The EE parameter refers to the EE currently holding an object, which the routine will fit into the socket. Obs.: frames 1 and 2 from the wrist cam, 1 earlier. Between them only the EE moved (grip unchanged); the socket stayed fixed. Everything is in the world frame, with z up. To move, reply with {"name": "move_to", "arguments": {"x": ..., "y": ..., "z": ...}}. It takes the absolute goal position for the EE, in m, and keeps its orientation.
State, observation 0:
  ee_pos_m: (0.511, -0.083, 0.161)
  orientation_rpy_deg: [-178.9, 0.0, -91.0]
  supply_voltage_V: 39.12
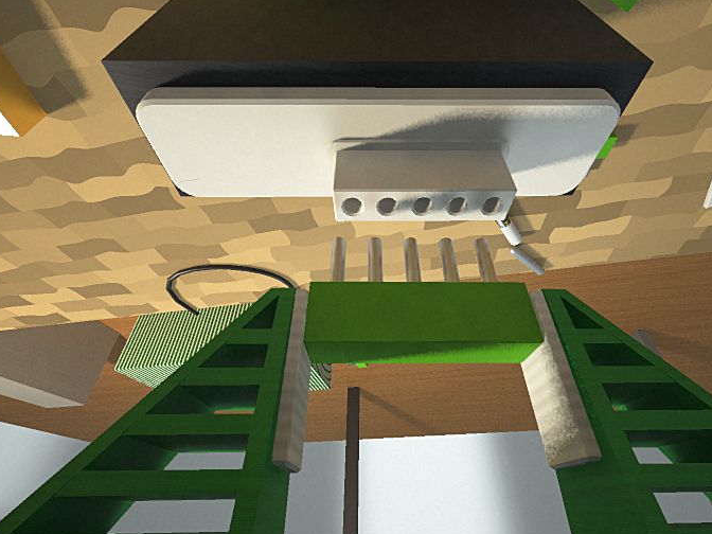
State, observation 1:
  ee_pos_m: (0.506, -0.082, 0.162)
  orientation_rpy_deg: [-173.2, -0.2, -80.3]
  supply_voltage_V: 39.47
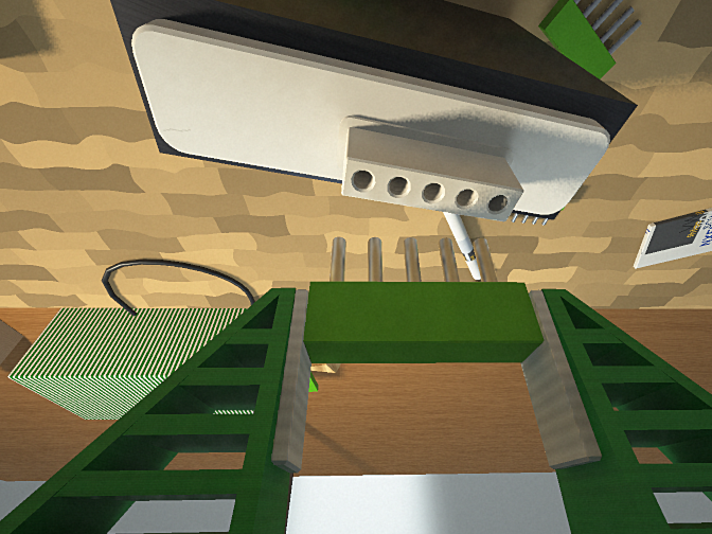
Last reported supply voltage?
39.47 V
